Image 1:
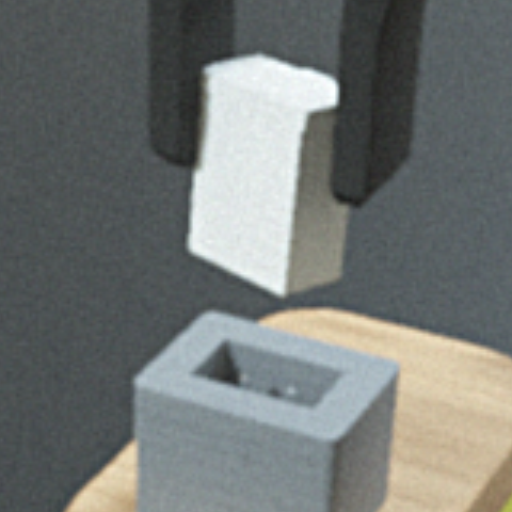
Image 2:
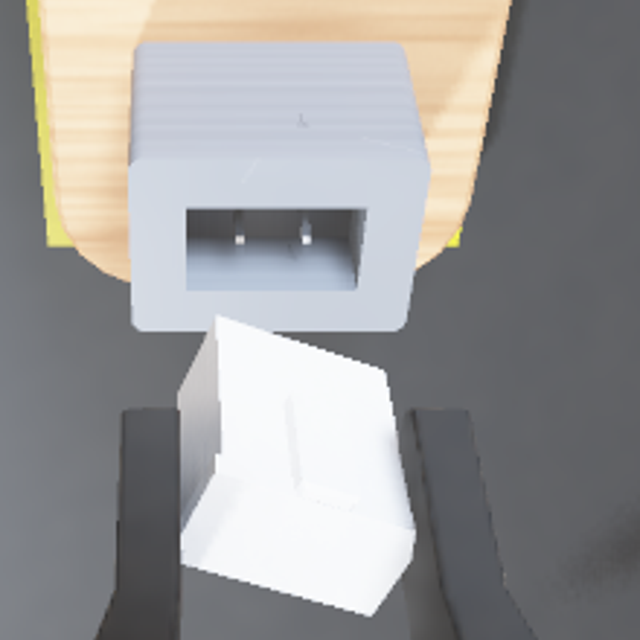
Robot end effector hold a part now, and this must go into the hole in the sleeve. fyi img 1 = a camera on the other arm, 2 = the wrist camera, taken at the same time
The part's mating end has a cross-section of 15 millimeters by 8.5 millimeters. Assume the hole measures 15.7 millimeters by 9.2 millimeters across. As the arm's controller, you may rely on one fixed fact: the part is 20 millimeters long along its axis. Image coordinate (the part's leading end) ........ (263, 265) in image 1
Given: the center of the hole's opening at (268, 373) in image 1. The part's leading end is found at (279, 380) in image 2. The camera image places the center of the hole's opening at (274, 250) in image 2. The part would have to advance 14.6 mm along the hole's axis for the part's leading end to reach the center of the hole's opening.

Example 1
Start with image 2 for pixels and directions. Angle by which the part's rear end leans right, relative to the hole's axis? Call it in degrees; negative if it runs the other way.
1
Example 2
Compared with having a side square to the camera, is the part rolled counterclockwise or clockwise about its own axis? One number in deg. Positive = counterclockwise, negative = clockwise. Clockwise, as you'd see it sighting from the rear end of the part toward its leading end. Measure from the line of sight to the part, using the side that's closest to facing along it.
-29
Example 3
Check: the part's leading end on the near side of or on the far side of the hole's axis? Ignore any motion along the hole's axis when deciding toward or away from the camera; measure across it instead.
far side
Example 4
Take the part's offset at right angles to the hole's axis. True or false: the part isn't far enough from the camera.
False
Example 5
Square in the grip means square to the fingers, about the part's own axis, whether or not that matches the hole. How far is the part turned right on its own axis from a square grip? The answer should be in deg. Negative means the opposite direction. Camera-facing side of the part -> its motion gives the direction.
21
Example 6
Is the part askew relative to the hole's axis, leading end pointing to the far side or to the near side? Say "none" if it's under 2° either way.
far side
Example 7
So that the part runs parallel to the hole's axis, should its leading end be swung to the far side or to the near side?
near side
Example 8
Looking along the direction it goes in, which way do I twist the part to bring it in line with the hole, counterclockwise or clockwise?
Twist it 21° counterclockwise.
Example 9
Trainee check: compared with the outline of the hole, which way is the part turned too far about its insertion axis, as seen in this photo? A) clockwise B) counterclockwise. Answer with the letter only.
A
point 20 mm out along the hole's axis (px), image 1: (275, 213)
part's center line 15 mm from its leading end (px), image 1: (277, 130)
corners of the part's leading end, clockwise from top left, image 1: (189, 251), (246, 236), (339, 280), (282, 297)
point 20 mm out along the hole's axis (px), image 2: (286, 407)
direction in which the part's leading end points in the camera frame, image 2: [0.00, -0.67, 0.75]
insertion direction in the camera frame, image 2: [0.00, -0.75, 0.66]
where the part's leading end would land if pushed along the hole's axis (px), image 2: (271, 269)
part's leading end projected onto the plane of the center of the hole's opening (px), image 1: (259, 381)
